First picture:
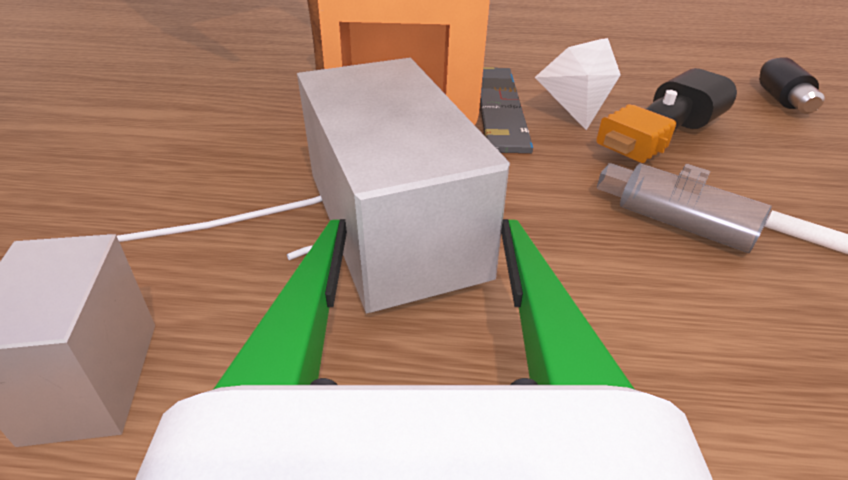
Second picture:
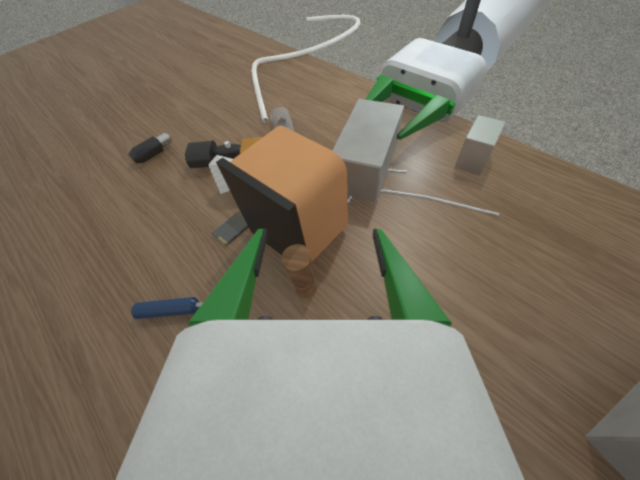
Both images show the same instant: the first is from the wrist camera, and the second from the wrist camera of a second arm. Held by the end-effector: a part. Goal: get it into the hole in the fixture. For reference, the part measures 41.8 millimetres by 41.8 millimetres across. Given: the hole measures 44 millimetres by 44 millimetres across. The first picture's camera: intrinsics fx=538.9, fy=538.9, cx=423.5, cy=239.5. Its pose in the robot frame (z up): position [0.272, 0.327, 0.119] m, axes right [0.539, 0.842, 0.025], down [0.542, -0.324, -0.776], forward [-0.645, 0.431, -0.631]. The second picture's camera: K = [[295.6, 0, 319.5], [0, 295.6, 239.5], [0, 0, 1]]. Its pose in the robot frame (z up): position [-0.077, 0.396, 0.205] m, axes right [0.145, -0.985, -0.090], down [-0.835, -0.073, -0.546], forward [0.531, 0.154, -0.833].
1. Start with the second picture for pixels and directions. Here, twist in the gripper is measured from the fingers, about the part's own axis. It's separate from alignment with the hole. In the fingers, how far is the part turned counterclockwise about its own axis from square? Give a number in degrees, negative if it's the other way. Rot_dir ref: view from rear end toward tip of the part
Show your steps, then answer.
Across its tip, its midline runs from (331, 176) to (377, 186)
Square in the fingers, that would run from (331, 176) to (377, 186)
So it's rolled about 0°
Answer: 0
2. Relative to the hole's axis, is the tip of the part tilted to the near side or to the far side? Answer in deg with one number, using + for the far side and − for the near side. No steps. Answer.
-11
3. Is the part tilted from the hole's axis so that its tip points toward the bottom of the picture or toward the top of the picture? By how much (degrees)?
down, 17°
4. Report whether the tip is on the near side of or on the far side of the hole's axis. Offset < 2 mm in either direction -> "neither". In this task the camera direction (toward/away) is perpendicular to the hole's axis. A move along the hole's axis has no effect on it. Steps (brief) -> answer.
The second picture: tip at (353, 181), hole at (318, 192)
The first picture: tip at (358, 117), hole at (395, 76)
Let g be the gap along the axis, d the offset away from the second picture's camera, and s the offset downward in the second picture
s ≈ 13.0 mm
In the second picture it looks 28.1 mm out along the axis: 0.89 g - 0.46 d + 0.01 s = 28.1
In the first picture it looks 16.6 mm out along the axis: 0.38 g + 0.72 d + 0.58 s = 16.6
Solving: g = 29.8 mm, d = -3.1 mm
Answer: near side
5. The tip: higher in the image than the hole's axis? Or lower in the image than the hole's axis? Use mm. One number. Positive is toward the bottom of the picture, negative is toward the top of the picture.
13.0
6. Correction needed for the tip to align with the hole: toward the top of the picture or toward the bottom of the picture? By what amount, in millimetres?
up, 13.0 mm
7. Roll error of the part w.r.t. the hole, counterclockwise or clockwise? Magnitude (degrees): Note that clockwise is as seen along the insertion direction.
counterclockwise, 1°
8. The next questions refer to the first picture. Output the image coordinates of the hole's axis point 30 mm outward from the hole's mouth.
(391, 107)
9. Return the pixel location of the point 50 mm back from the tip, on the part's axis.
(399, 184)
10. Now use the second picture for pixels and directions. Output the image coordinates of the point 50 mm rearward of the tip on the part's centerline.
(370, 142)
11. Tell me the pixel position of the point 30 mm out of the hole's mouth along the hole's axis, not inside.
(342, 170)
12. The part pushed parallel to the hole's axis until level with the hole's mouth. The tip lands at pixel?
(331, 203)
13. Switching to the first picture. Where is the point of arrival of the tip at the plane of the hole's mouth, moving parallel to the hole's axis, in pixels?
(365, 85)
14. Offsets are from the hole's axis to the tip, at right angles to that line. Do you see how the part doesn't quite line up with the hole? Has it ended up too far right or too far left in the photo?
It's ended up too far left.
